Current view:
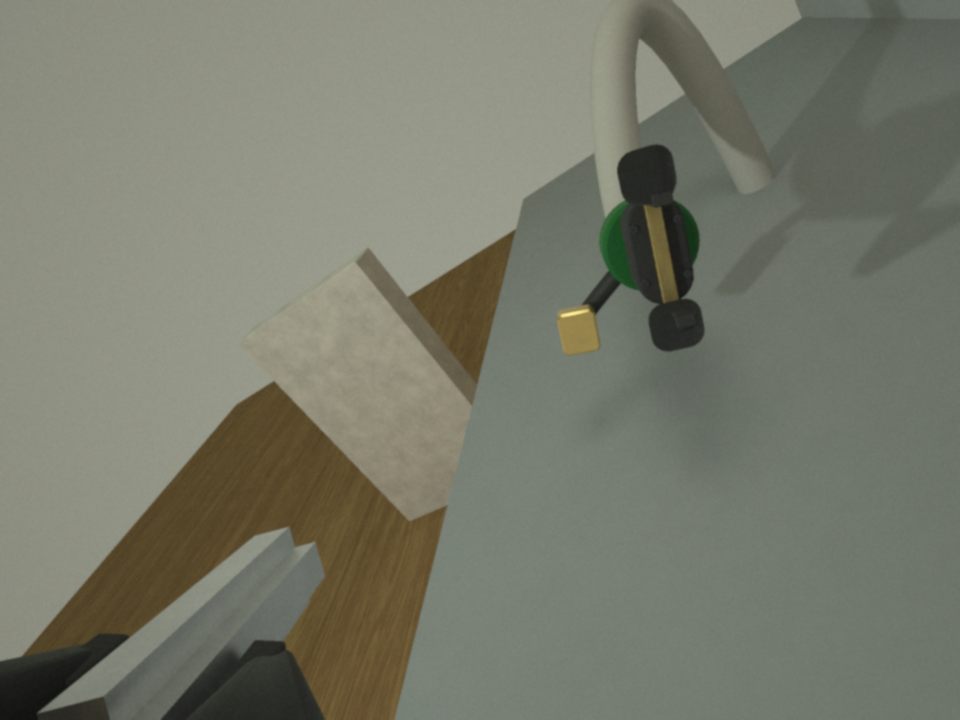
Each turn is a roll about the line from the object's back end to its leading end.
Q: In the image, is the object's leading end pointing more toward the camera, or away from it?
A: away
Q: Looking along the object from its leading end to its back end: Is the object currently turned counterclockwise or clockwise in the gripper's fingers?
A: clockwise
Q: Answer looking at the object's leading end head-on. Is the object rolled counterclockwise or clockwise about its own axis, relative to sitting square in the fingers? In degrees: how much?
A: 17 deg clockwise
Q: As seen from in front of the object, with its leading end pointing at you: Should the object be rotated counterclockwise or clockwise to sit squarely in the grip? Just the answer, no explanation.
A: counterclockwise
